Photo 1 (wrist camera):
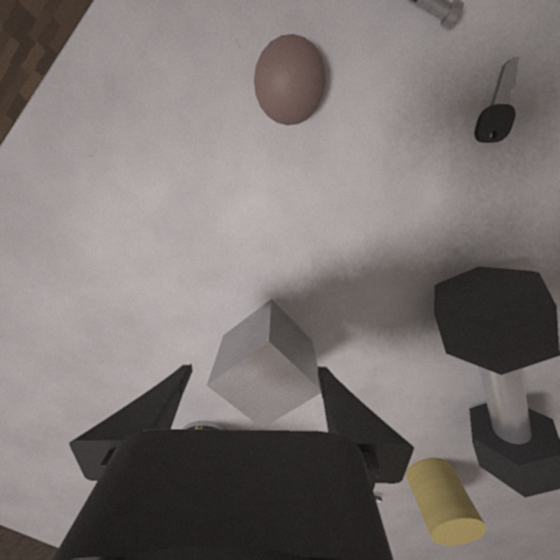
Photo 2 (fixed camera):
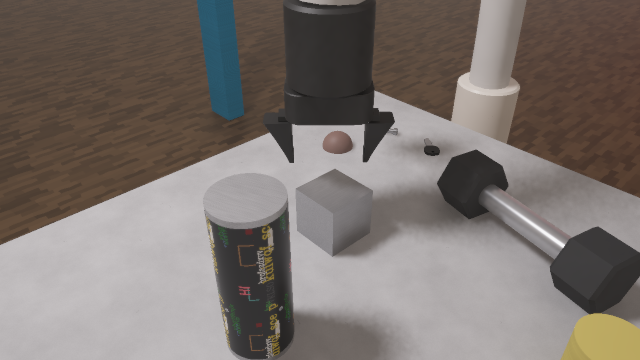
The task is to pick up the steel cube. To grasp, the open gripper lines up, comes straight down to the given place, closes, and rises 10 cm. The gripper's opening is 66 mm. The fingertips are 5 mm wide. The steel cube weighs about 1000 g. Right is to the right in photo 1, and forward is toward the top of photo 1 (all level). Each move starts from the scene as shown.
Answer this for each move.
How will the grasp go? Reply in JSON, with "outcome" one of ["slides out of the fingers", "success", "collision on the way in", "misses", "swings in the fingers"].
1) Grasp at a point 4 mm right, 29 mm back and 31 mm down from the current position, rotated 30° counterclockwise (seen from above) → {"outcome": "success"}
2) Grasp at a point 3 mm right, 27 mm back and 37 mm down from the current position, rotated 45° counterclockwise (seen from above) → {"outcome": "success"}
